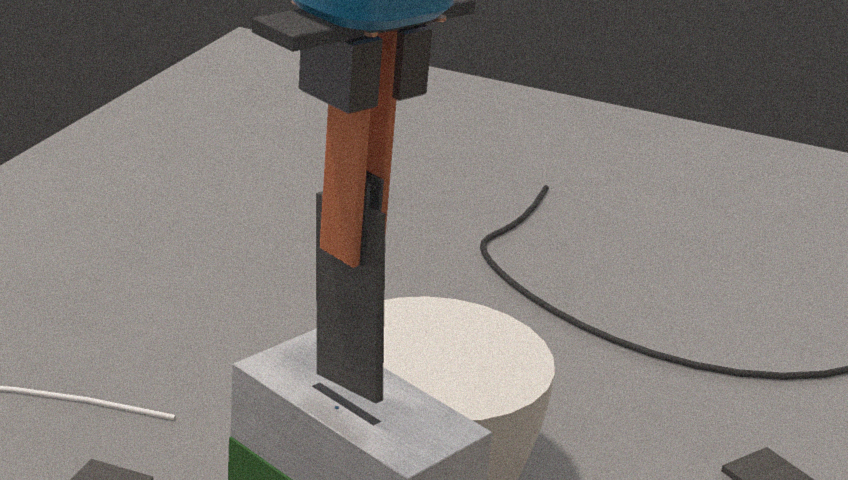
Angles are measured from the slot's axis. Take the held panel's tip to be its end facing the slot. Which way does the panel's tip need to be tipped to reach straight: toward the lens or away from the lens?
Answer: Away from the lens, by 7°.

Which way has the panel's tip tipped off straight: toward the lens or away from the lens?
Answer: Toward the lens, by 7°.

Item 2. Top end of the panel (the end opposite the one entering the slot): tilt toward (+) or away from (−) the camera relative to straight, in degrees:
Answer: -7°

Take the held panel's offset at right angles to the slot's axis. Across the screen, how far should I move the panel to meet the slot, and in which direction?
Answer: 1 mm to the left

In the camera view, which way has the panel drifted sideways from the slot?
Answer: To the right

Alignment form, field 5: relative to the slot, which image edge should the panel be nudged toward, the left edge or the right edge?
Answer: Left edge

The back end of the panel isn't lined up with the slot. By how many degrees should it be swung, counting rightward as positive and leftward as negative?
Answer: +3°

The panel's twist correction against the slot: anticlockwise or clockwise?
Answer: The twist correction is anticlockwise.
